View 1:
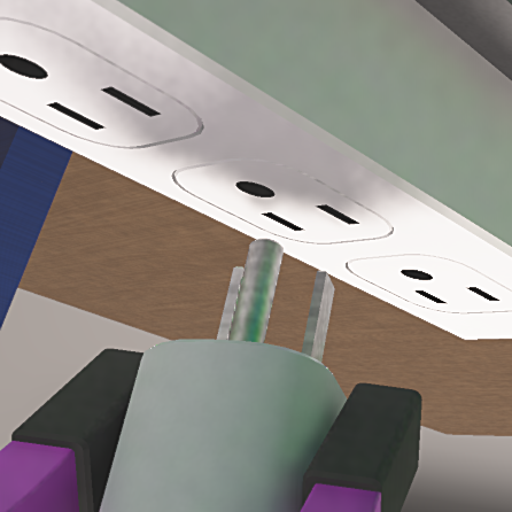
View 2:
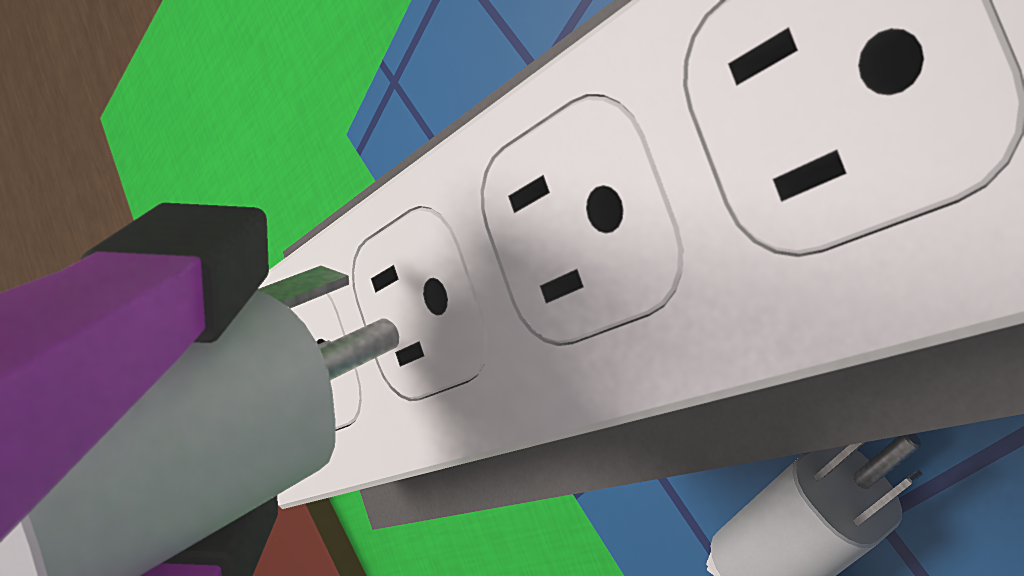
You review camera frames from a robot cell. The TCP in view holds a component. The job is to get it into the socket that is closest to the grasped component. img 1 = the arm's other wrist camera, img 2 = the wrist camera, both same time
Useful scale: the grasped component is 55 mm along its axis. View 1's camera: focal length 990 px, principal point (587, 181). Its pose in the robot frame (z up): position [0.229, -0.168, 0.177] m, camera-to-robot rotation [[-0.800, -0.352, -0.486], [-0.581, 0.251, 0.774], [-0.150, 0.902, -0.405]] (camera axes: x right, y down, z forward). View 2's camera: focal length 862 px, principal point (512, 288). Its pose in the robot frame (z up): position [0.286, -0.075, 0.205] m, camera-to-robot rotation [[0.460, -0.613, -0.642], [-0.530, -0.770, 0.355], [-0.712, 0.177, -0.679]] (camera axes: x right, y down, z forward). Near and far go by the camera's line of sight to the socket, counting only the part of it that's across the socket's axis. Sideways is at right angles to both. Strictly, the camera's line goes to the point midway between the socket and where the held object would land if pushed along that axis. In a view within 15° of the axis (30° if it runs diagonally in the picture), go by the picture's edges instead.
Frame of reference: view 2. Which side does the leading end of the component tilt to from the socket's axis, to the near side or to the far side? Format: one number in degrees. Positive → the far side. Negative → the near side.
3
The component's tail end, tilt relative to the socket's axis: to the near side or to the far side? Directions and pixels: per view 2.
near side
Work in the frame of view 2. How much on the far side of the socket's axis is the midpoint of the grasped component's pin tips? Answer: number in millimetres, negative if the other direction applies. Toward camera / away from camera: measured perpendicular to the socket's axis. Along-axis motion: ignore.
1.6
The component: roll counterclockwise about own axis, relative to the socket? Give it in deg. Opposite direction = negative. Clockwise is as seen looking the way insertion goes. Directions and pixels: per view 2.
-34
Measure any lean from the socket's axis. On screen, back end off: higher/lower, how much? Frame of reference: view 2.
Lower, 9°
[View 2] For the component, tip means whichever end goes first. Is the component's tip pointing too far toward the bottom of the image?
No
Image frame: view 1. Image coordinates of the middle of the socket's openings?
(285, 205)
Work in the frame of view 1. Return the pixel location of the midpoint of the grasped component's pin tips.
(277, 261)
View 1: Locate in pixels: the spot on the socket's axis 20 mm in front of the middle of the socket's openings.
(247, 330)
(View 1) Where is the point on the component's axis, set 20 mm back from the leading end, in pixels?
(250, 389)
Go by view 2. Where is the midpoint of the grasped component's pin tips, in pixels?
(362, 321)
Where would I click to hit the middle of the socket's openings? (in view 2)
(414, 307)
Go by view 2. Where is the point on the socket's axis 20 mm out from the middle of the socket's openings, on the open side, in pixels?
(300, 335)
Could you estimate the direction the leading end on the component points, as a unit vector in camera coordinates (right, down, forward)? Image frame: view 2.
[0.63, -0.31, 0.71]
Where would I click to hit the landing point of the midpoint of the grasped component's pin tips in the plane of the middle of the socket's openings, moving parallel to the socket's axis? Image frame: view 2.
(408, 310)
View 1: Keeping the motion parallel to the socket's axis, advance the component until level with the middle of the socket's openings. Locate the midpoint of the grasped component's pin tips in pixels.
(293, 209)
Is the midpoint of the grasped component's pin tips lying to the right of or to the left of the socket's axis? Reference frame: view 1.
right
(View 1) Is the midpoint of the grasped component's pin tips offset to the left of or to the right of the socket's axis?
right
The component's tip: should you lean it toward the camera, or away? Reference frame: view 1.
toward
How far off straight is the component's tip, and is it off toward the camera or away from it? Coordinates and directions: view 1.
8°, away from the camera
